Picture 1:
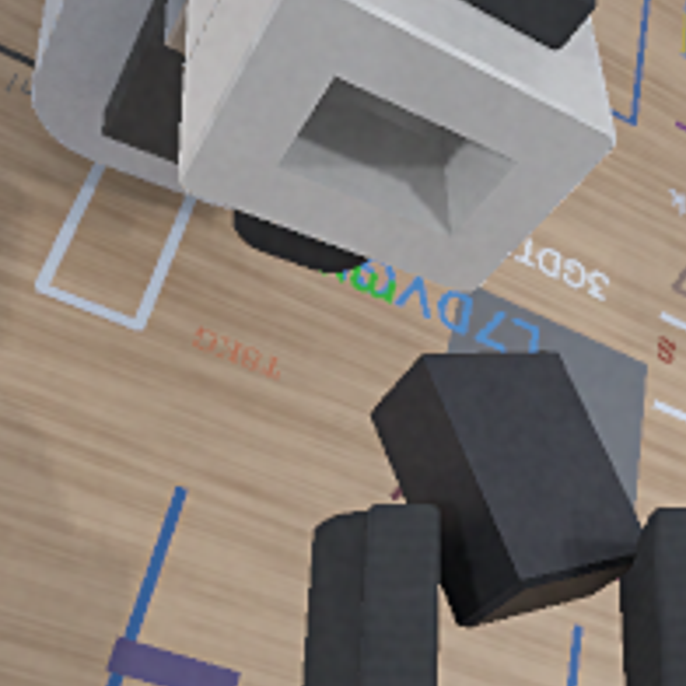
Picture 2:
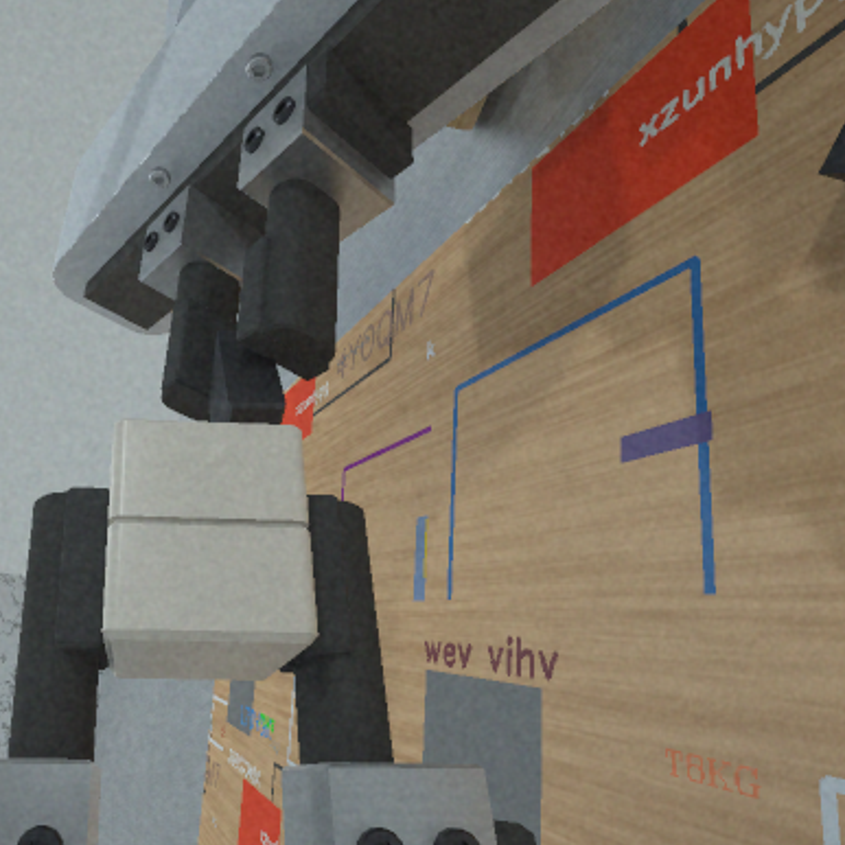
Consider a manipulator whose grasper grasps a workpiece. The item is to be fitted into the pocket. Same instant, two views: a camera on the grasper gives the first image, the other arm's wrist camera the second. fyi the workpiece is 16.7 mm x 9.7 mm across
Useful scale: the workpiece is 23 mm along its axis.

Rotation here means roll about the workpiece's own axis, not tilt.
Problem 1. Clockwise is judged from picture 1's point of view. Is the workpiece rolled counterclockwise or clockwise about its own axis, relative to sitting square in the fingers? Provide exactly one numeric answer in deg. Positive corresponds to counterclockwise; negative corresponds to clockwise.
-33.8
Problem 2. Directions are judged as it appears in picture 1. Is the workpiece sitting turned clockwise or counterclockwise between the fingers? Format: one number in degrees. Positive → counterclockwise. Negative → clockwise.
-33.8
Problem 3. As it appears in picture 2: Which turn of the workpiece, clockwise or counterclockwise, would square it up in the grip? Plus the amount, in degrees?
clockwise, 33.8 deg
